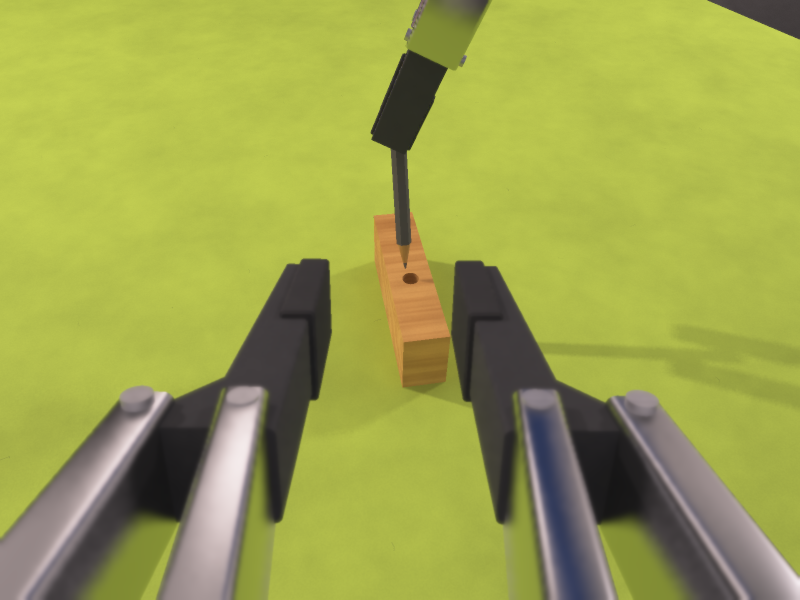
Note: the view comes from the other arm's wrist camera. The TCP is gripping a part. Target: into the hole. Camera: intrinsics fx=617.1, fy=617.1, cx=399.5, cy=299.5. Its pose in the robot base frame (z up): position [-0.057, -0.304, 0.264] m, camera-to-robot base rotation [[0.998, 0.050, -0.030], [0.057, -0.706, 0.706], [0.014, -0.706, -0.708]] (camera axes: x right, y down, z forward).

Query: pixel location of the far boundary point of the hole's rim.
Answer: (410, 272)

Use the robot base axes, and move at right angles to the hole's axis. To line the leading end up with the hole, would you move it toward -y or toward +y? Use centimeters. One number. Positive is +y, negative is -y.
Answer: -0.1

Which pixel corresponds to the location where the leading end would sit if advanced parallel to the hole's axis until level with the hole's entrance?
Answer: (405, 277)

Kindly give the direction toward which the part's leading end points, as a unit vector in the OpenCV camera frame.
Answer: [0.06, 0.90, 0.44]

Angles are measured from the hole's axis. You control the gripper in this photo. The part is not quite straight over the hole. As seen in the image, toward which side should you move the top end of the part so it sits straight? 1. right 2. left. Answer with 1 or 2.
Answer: 1

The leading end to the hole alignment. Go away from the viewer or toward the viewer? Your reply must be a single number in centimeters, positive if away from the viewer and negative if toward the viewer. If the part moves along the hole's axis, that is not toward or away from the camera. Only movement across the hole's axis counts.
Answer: -0.1

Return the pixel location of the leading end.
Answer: (405, 268)

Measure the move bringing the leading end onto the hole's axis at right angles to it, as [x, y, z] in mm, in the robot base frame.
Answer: [3.0, -0.9, 0.0]

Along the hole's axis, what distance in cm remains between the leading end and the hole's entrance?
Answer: 0.6 cm

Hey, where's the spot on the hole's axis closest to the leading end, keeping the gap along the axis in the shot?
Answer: (410, 269)

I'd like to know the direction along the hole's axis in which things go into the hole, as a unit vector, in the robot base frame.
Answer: [0.00, 0.00, -1.00]

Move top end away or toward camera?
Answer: toward

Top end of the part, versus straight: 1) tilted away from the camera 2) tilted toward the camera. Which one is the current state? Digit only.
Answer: 1

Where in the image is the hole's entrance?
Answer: (410, 278)

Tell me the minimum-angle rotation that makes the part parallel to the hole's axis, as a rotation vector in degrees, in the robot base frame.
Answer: [19, 5, 0]
